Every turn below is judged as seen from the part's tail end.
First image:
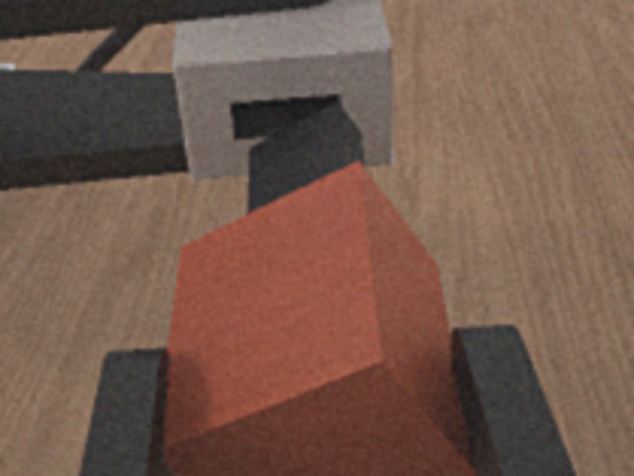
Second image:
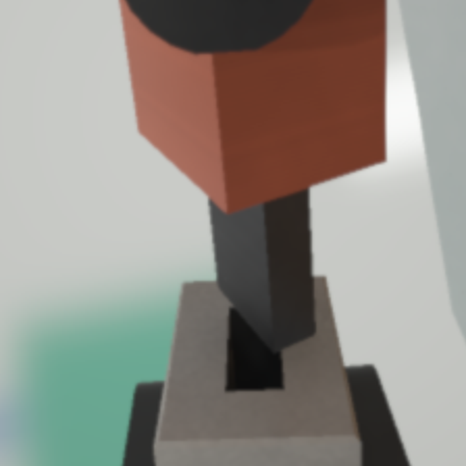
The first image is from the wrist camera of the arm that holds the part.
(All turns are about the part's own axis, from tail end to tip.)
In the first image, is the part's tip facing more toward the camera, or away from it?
away
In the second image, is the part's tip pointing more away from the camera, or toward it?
away
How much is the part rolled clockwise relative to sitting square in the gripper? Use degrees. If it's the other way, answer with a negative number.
-28
